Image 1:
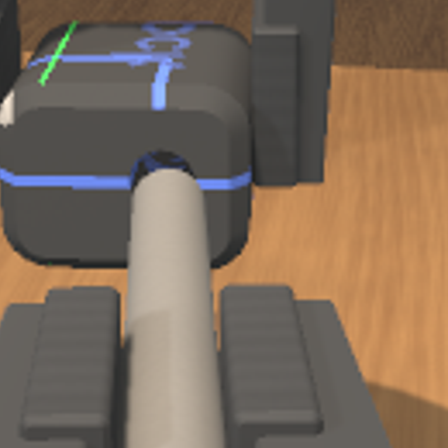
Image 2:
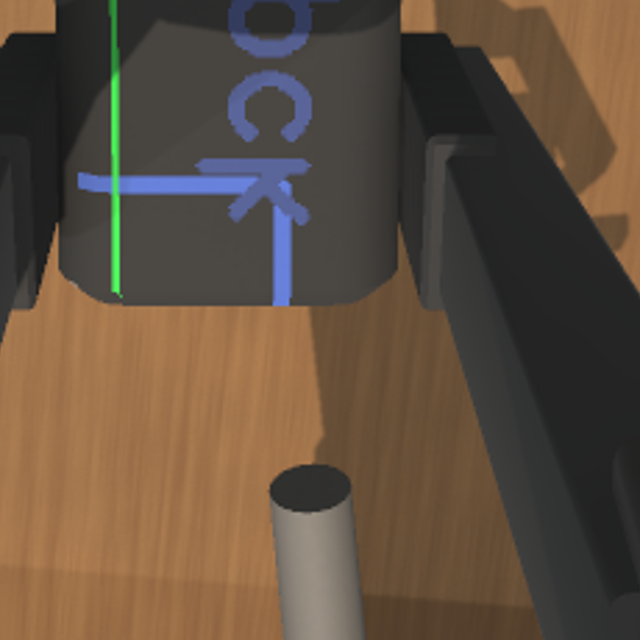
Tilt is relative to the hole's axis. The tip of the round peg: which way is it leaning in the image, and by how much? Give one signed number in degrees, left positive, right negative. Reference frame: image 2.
6°
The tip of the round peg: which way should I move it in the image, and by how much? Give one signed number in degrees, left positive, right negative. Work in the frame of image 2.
-6°
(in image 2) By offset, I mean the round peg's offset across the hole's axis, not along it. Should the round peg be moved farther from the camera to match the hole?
Yes
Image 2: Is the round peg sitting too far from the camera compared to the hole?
No
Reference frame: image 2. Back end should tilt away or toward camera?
away
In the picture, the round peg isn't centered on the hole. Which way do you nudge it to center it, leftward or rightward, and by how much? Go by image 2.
Leftward, 3.0 mm
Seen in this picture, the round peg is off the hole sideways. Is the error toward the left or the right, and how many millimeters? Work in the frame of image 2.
Toward the right, 3.0 mm
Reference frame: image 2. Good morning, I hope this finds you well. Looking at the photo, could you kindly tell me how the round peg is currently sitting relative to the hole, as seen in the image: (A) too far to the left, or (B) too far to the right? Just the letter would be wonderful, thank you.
B
